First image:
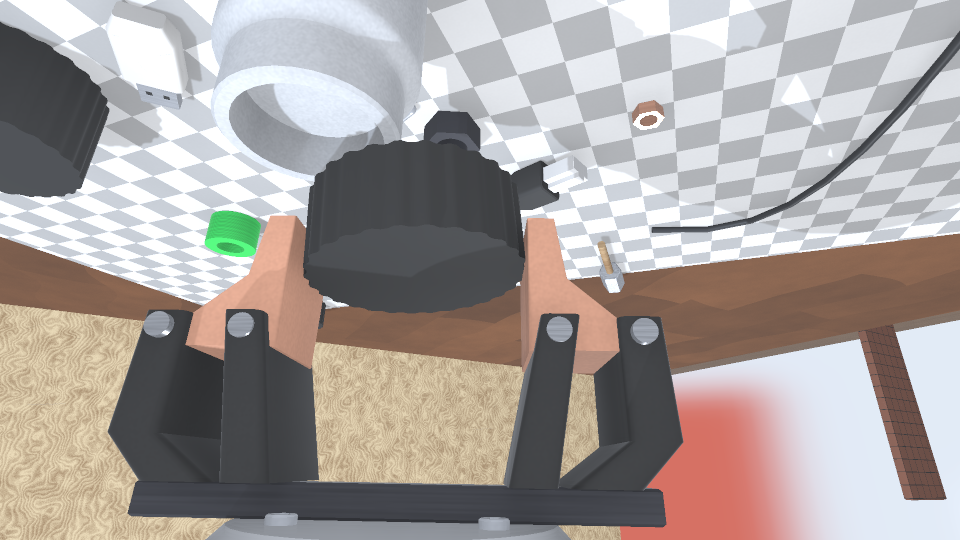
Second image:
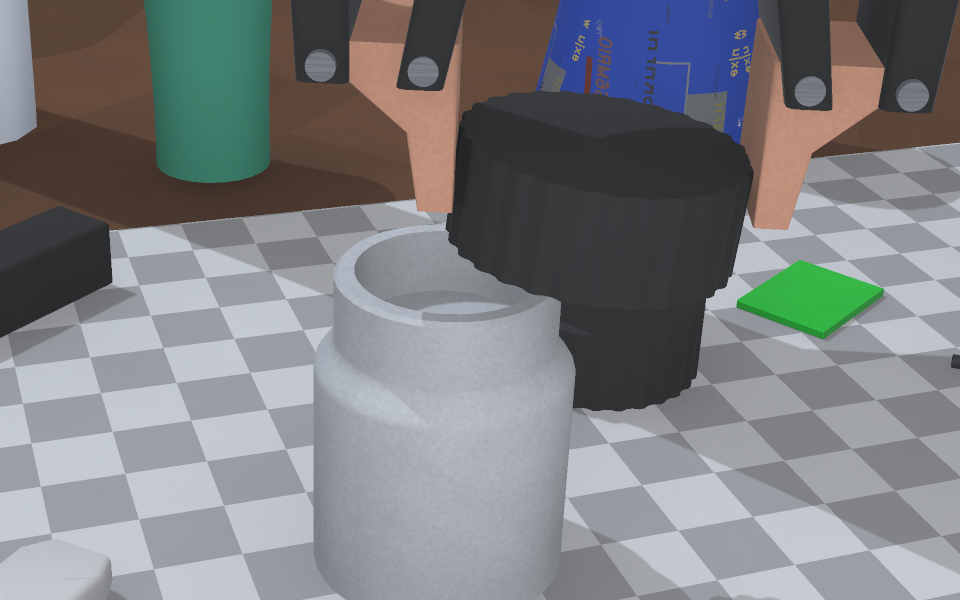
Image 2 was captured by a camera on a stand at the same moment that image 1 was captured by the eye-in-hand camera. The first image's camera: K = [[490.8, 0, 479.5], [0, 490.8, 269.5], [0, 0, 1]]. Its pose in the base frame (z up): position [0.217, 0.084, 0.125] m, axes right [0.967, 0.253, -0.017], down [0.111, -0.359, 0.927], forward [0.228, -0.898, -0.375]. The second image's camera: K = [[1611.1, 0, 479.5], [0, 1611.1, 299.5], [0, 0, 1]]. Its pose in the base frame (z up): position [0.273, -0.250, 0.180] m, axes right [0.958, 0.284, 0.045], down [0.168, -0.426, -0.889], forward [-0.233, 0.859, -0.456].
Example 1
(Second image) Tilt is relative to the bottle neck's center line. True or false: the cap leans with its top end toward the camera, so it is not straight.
False

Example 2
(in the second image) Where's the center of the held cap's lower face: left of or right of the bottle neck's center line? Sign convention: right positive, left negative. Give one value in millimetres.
23.1

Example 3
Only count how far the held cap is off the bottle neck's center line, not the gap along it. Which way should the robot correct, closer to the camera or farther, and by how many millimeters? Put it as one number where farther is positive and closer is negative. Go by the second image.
+10.0 mm

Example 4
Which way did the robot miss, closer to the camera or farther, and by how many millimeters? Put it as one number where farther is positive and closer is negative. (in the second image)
-10.0 mm
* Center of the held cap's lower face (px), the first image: (416, 205)
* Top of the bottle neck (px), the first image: (309, 136)
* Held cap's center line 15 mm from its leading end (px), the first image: (417, 265)
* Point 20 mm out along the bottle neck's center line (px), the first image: (295, 217)
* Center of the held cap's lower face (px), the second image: (589, 245)
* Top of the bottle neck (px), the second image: (448, 270)
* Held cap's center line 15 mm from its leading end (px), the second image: (604, 159)
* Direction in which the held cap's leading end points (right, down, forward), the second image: [-0.13, 0.89, 0.43]
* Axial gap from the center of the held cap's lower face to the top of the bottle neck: 11.0 mm
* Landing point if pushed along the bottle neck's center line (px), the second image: (583, 305)
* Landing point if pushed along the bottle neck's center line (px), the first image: (419, 165)
